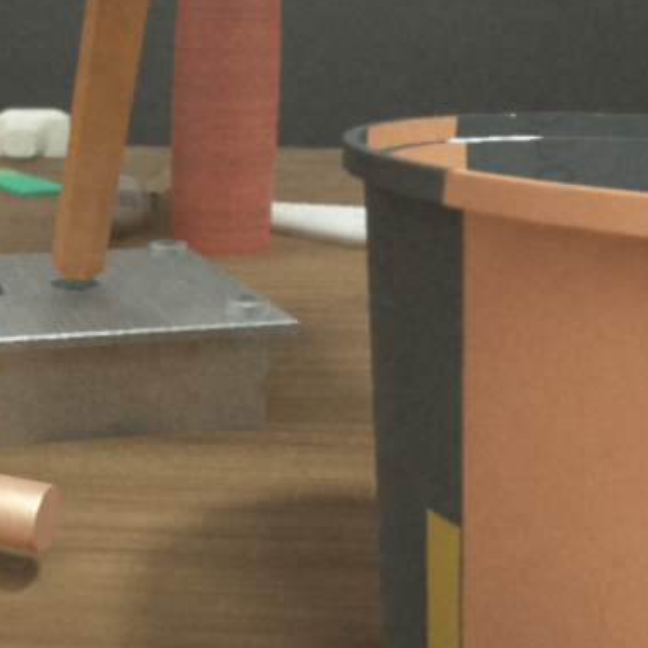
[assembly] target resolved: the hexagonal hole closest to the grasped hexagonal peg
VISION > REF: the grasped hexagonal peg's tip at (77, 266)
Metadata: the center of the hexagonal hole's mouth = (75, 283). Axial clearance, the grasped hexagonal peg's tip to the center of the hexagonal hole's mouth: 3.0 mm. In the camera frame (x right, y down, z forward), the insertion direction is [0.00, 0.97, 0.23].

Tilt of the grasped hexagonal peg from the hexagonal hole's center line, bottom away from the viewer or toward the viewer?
Away

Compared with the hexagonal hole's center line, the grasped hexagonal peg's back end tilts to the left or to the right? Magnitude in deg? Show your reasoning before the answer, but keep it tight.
Bottom at (77, 266)
30 mm back along its center line: (105, 80)
If it were straight, that would be at (78, 66)
The difference has a component of 26.5 px to the right
At about 7.06 px/mm, that's 26.5 / 7.06 = 3.8 mm
Its back end leans asin(3.8 / 30) = 7° that way, so its bottom points to the left
=> Right, 7 deg

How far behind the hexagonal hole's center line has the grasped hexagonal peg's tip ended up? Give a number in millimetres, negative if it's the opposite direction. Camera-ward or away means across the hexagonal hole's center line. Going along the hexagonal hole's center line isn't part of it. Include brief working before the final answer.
Bottom at (77, 266), hexagonal hole at (75, 283)
Gap along the axis ≈ 3.0 mm
Pushed straight in, it lands at (77, 286)
Its miss has a component of 2.4 px toward the viewer
Scale that way ≈ 1.65 px/mm
Offset = 2.4 / 1.65 = 1.5 mm
=> -1.5

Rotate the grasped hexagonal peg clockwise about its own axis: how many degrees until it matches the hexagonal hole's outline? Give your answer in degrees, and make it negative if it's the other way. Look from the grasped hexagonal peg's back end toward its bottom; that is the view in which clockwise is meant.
8
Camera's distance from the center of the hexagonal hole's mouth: 16.1 cm
